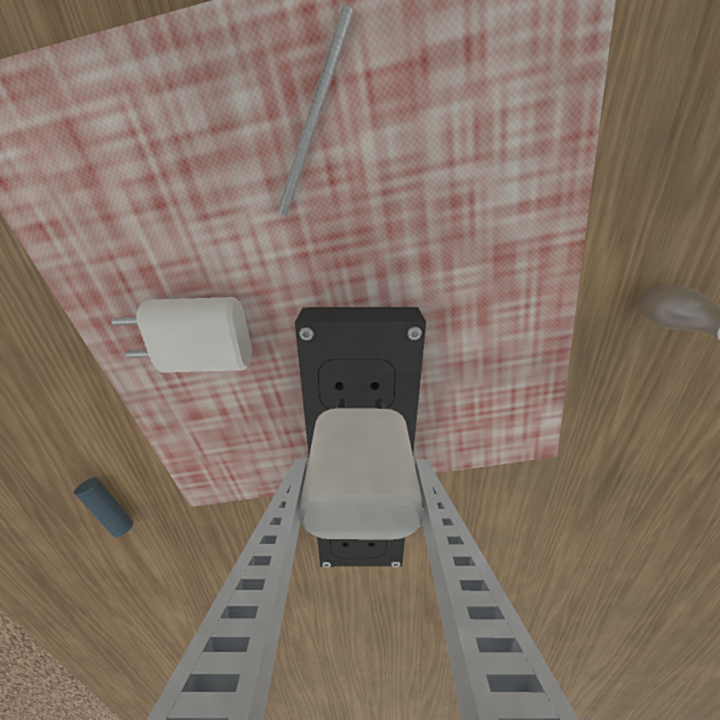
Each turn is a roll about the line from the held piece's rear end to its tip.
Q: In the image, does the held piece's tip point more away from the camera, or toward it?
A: Away
